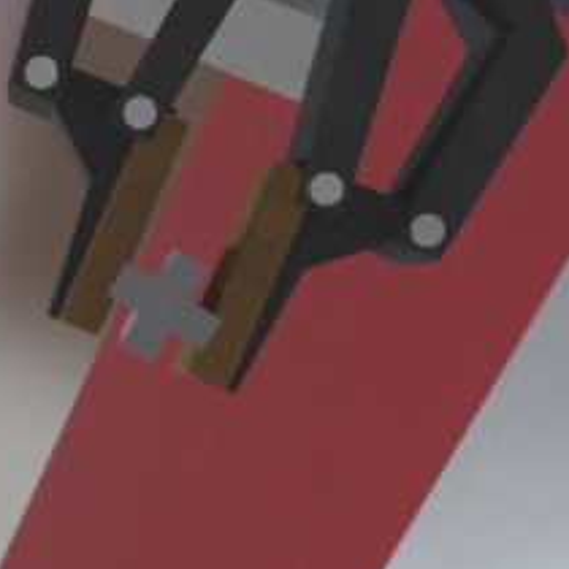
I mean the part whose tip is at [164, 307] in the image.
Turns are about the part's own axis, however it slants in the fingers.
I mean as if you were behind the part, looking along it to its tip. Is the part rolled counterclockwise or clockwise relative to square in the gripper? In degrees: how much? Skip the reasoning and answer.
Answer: 8.1° counterclockwise
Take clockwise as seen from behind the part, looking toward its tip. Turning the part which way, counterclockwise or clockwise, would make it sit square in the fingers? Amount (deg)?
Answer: 8.1° clockwise
